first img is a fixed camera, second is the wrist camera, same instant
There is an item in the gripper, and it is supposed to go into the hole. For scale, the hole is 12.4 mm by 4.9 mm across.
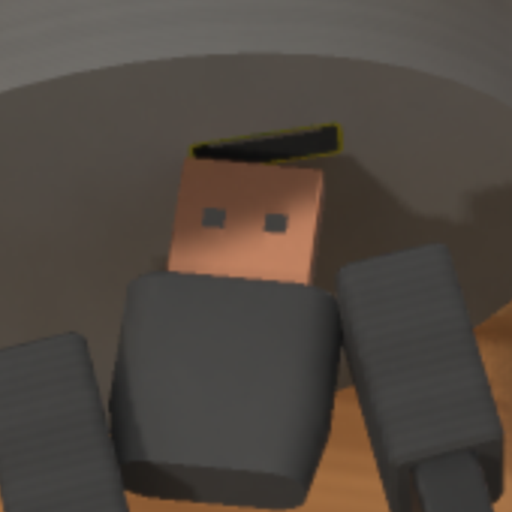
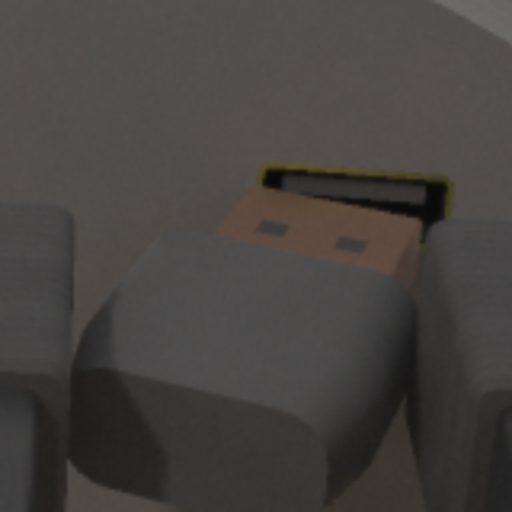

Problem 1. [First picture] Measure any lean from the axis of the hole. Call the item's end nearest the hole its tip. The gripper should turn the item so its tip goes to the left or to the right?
So the tip goes to the left.
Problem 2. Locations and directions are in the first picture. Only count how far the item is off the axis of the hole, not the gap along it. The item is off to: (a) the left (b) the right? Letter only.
a
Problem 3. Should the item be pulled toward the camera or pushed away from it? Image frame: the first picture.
pulled
